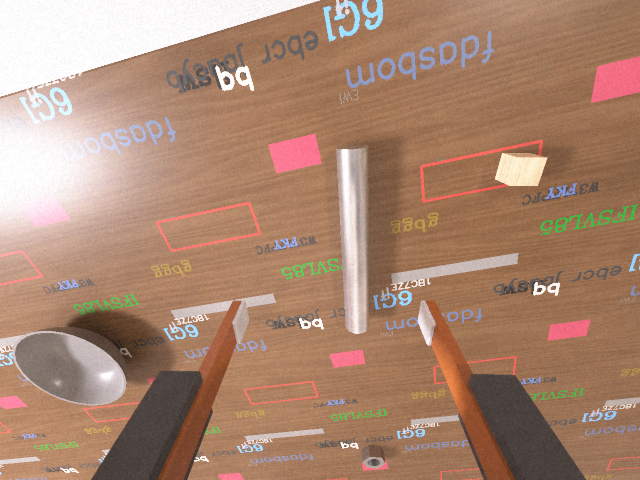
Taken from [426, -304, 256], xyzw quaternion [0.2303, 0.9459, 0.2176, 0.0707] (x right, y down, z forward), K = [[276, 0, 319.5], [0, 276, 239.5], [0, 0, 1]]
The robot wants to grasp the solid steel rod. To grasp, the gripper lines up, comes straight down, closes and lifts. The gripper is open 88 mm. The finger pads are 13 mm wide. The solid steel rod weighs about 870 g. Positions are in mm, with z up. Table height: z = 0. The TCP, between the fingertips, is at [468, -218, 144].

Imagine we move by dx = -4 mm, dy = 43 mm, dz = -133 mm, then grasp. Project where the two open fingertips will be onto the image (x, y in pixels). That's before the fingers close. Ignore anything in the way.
[310, 250] and [398, 249]

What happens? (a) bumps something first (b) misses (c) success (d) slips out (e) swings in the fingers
c
